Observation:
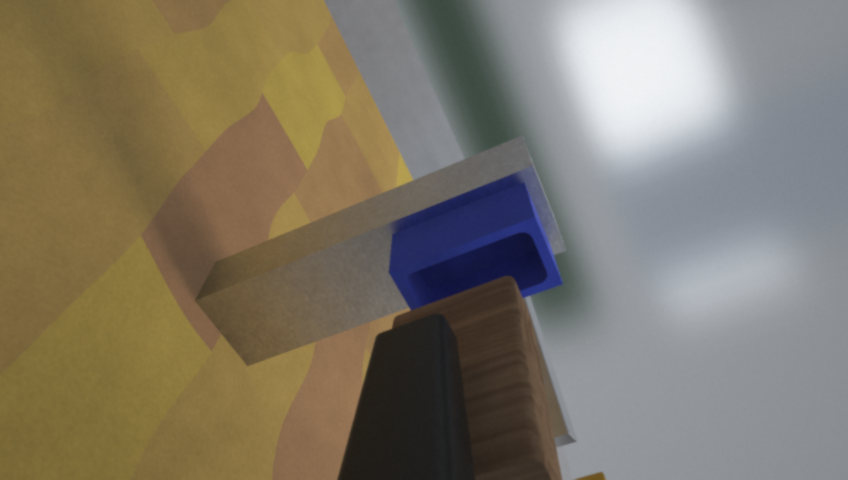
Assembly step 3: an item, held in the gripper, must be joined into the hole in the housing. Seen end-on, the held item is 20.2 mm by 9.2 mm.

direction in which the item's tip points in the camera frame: [0.06, -0.39, 0.92]
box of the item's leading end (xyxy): [390, 273, 533, 363]
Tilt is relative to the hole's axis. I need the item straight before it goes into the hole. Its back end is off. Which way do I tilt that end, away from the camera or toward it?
Away from the camera.
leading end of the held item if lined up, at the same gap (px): (478, 298)
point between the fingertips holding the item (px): (445, 383)
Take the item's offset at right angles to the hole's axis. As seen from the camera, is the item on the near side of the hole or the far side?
far
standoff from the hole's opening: 5.4 mm
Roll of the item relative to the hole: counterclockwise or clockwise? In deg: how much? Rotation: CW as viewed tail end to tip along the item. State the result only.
0.0°
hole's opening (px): (476, 278)
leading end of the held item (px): (461, 320)
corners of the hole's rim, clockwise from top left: (402, 276), (528, 228), (550, 280), (428, 323)
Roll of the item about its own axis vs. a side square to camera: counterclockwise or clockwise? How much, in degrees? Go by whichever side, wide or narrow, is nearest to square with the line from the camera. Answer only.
counterclockwise, 23.4°
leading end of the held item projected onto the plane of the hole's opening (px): (460, 299)
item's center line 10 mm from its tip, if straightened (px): (465, 365)
